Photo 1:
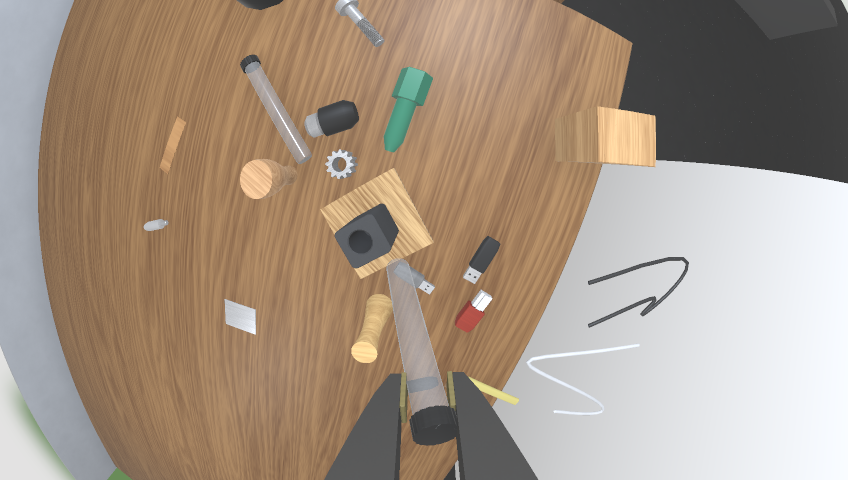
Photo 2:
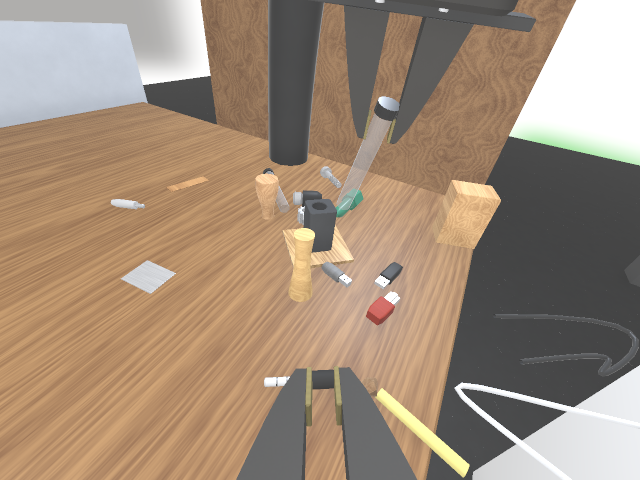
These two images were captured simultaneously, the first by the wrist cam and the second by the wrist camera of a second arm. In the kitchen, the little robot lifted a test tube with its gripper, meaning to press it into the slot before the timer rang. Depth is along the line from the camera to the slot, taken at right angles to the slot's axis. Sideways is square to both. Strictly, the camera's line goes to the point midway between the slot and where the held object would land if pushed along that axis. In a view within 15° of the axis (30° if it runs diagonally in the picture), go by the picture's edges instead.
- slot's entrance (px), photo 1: (360, 242)
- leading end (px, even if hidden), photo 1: (397, 267)
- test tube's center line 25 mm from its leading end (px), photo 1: (403, 291)
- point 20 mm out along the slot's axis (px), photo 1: (353, 250)
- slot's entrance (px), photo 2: (319, 205)
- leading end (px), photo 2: (342, 205)
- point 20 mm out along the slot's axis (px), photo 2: (321, 189)
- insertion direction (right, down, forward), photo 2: [-0.09, 0.78, 0.62]
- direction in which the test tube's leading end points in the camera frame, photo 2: [-0.23, 0.55, 0.80]
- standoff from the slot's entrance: 13.7 mm
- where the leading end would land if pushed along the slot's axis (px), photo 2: (341, 216)
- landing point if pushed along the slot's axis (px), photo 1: (399, 260)
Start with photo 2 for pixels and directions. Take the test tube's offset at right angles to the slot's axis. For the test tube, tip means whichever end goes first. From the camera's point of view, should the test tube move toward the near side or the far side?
Toward the far side.
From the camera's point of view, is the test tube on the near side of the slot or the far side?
The near side.
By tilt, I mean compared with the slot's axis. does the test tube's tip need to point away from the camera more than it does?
no
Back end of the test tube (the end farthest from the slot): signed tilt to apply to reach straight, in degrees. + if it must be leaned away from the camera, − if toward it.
16°
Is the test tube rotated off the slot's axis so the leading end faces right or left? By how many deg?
10° left
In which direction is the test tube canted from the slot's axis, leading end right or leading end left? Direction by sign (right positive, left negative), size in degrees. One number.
-10
